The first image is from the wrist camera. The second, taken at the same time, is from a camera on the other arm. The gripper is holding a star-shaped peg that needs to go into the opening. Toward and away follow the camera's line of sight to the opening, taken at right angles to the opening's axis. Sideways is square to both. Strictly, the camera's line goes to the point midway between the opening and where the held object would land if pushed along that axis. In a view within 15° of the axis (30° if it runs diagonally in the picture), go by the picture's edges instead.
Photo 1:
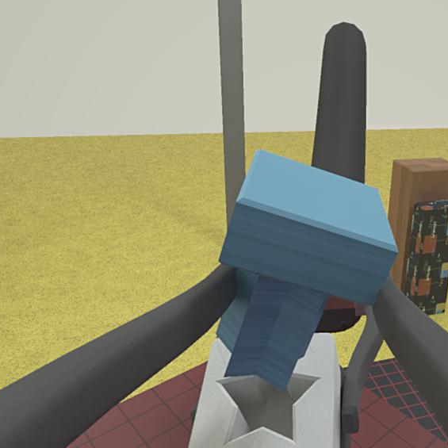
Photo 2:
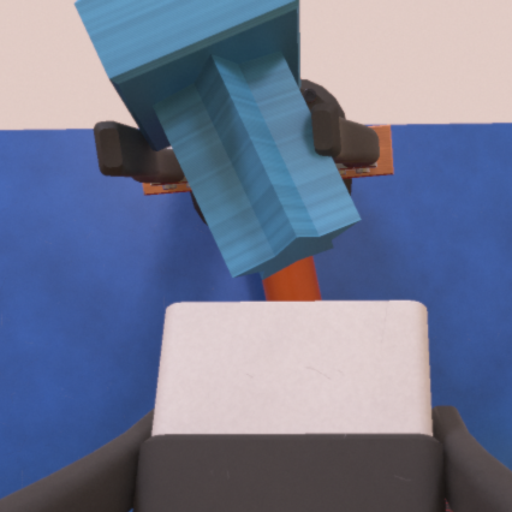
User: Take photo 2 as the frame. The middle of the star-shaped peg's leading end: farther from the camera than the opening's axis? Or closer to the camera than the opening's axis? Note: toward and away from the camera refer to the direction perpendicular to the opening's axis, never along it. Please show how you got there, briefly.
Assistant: Photo 2: tip at (297, 253), opening at (305, 353)
Photo 1: tip at (258, 355), opening at (265, 396)
Let g be the gap along the axis, d the offset away from photo 2's camera, and s the offset to the right in photo 2
s ≈ -2.1 mm
In photo 2 it looks 20.0 mm out along the axis: 0.92 g - 0.38 d = 20.0
In photo 1 it looks 11.1 mm out along the axis: 0.48 g - 0.81 d + 0.34 s = 11.1
Solving: g = 20.8 mm, d = -2.3 mm
Answer: closer

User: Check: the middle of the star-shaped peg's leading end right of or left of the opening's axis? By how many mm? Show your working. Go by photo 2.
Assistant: Tip at (297, 253), opening at (305, 353)
Gap along the axis ≈ 20.8 mm
Pushed straight in, it lands at (294, 348)
Its miss has a component of 10.9 px left
Scale that way ≈ 5.28 px/mm
Offset = 10.9 / 5.28 = 2.1 mm
Answer: 2.1 mm left

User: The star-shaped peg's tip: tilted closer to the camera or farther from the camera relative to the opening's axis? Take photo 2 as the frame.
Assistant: farther

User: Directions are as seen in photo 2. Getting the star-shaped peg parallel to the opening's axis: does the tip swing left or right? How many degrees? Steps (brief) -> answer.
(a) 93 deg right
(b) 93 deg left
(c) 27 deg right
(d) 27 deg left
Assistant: Tip at (297, 253)
50 mm back along its center line: (193, 31)
If it were straight, that would be at (304, 61)
The difference has a component of 105.8 px left
At about 4.7 px/mm, that's 105.8 / 4.7 = 22.5 mm
Its back end leans asin(22.5 / 50) = 27° that way, so its tip points right
Answer: d
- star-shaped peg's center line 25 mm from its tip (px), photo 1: (285, 286)
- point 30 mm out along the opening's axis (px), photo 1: (244, 346)
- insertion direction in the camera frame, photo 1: [0.09, 0.71, 0.69]
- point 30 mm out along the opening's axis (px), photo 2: (309, 220)
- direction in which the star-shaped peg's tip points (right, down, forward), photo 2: [0.43, 0.90, -0.04]
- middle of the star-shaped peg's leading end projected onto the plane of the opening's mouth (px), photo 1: (272, 388)
